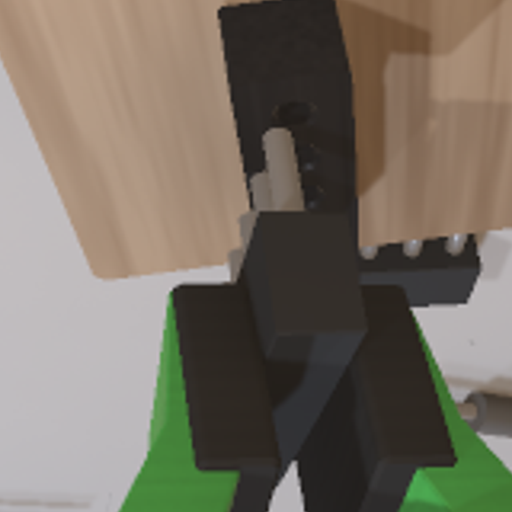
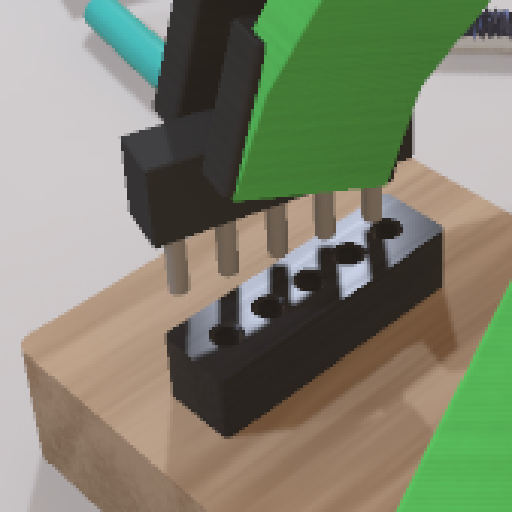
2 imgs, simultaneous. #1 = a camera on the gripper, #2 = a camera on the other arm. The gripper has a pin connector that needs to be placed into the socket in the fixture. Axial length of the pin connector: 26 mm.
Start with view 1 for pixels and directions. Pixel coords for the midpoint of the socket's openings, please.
(303, 197)

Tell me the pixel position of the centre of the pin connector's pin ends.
(251, 218)

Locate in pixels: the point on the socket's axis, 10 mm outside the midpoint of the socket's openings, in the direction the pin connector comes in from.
(314, 270)

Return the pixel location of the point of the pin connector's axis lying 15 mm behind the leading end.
(266, 331)

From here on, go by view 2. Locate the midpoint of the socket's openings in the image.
(309, 279)

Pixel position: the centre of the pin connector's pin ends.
(277, 251)

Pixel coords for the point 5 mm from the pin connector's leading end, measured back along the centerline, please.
(276, 225)

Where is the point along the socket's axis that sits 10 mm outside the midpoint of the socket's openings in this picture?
(306, 226)

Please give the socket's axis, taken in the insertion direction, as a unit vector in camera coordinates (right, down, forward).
[0.03, 0.84, 0.55]

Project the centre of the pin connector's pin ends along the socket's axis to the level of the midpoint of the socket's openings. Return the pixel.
(278, 260)

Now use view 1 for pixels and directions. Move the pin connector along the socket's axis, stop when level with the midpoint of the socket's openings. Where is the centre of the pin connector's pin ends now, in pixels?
(250, 206)

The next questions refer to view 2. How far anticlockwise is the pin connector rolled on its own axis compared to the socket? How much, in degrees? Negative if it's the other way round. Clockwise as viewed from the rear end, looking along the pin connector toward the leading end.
-15

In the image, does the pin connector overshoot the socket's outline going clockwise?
Yes.

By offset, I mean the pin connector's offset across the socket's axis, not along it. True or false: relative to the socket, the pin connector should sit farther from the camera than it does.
False

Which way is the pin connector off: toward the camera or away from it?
Away from the camera, 4.7 mm.
